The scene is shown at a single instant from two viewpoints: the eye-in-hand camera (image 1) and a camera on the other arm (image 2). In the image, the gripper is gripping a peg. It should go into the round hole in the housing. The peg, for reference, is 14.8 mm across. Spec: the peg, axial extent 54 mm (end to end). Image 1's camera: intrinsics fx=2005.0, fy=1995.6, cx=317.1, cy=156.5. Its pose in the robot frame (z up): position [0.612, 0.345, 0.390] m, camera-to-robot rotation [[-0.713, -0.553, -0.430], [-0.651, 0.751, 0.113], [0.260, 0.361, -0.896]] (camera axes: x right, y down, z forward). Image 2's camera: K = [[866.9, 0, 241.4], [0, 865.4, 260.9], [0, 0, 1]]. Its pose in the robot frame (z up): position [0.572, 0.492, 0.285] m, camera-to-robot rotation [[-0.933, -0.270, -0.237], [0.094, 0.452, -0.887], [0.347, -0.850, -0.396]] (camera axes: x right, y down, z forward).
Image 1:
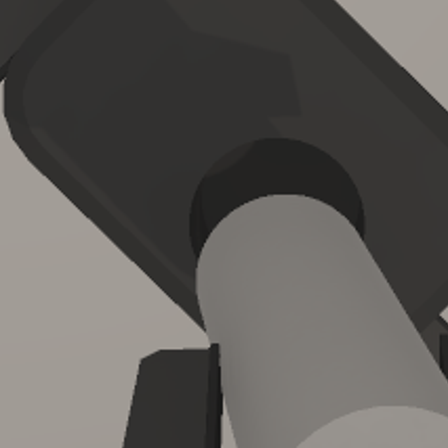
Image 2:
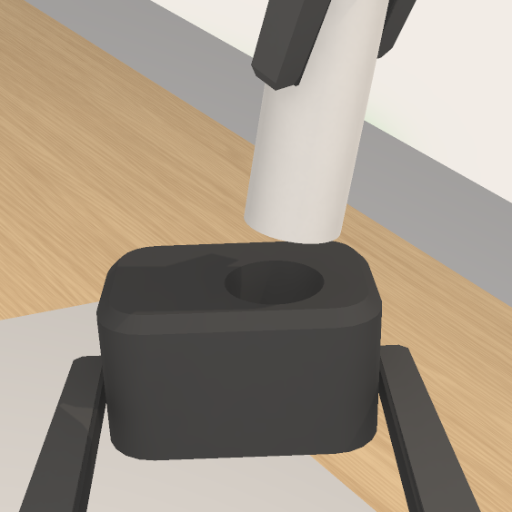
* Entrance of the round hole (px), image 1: (276, 224)
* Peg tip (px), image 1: (283, 278)
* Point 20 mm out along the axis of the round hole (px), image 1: (272, 257)
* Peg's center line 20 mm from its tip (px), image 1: (313, 350)
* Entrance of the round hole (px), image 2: (274, 281)
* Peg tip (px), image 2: (292, 223)
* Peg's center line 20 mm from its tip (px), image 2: (315, 94)
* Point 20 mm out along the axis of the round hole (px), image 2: (272, 160)
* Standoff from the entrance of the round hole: 10.5 mm
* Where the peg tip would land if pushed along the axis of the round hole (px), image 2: (292, 285)
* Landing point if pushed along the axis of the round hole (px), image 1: (285, 260)
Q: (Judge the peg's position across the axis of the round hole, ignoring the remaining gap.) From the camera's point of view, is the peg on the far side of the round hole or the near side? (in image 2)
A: The near side
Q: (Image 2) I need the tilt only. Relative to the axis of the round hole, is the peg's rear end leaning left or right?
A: Right
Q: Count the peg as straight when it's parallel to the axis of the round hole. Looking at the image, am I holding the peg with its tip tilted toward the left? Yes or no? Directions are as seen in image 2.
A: Yes
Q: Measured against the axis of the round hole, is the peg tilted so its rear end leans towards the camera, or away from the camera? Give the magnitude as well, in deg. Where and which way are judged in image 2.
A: 1° away
